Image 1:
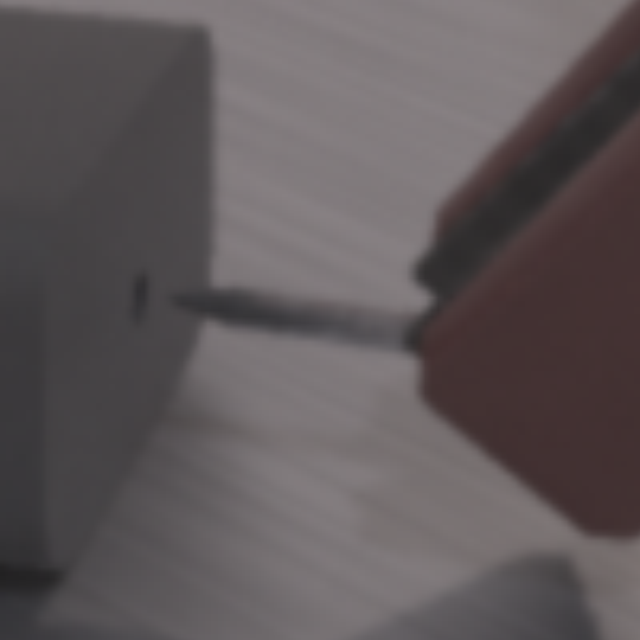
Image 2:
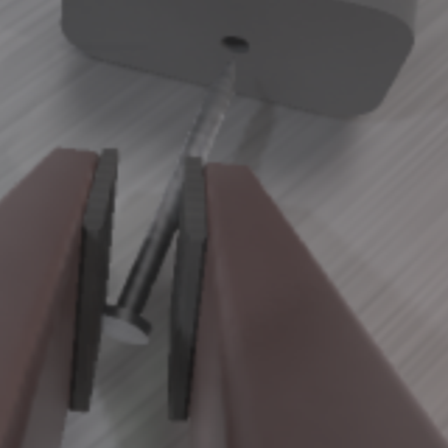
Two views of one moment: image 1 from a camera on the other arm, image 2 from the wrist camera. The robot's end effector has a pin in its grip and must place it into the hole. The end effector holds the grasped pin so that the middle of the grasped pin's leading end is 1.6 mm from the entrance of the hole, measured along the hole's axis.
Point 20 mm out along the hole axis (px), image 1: x=538, y=338
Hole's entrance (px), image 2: x=235, y=45
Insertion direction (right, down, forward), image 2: [0.20, -0.81, 0.55]
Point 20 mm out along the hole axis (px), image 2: x=191, y=246
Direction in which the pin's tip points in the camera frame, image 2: [0.34, -0.75, 0.57]
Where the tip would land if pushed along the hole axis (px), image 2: x=237, y=44
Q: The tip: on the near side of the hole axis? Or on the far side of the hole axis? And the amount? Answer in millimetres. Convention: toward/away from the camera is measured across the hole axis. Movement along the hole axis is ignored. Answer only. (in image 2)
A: 0 mm
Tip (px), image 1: x=171, y=298
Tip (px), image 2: x=234, y=58
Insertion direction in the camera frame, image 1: [-0.99, -0.09, 0.06]
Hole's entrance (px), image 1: x=140, y=299
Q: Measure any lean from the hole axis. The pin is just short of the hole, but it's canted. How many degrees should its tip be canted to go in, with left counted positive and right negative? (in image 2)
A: +9°
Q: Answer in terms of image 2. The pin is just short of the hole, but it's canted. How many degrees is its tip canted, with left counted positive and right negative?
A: -9°
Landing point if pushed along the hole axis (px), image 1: x=141, y=295
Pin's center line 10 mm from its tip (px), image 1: x=361, y=325
